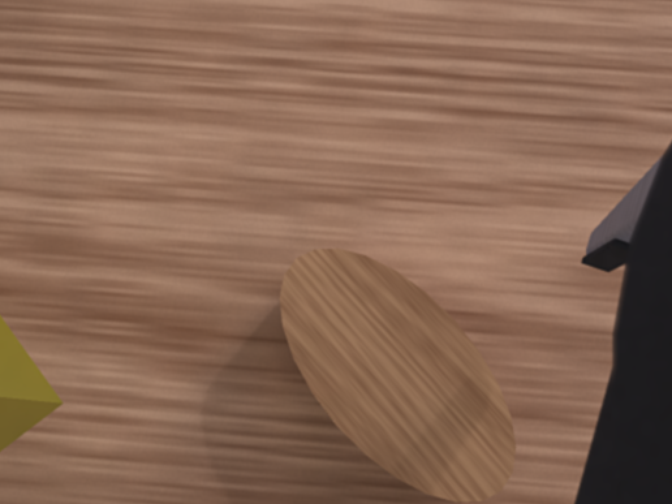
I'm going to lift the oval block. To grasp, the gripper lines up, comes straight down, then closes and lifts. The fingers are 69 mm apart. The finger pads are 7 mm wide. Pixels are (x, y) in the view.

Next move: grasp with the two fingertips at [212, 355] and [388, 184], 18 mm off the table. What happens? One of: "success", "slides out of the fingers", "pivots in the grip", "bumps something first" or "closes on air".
slides out of the fingers
